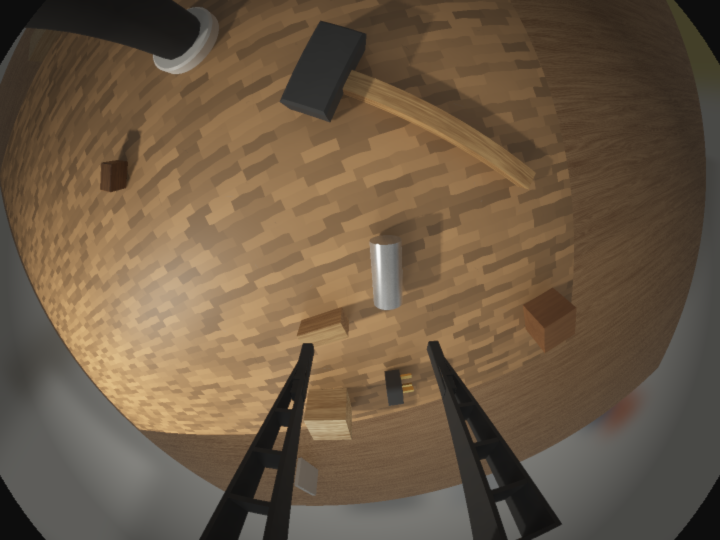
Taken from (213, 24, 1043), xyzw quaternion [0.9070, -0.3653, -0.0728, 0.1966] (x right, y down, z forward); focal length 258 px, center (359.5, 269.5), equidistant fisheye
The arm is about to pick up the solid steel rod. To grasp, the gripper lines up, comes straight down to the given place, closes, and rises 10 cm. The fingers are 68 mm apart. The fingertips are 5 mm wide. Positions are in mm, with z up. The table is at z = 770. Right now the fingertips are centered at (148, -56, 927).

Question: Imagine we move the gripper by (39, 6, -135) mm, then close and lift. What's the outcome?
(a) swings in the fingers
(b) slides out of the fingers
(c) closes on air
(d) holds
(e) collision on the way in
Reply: c

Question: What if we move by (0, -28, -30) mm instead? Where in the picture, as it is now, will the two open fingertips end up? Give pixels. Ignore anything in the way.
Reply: (348, 341) and (438, 338)

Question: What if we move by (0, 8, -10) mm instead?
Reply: (306, 329) and (416, 328)

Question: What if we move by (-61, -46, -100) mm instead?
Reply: (322, 338) and (385, 337)

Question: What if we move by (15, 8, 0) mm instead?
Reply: (320, 325) and (439, 323)
